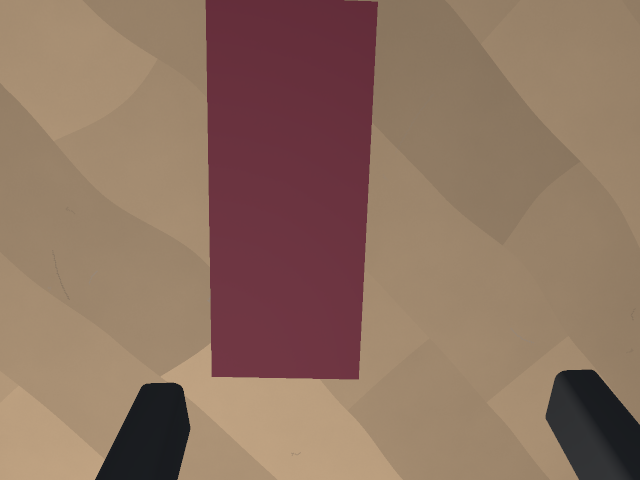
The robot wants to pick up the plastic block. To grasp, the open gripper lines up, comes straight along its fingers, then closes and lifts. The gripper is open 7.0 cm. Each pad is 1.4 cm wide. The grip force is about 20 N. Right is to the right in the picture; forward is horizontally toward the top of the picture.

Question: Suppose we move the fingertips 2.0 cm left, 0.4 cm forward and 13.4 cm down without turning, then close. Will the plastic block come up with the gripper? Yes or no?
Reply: Yes

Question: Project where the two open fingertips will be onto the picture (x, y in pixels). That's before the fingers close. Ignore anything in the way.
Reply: (211, 239) and (369, 235)

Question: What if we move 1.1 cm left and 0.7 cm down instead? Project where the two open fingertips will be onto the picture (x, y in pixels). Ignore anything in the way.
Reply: (140, 390) and (479, 379)
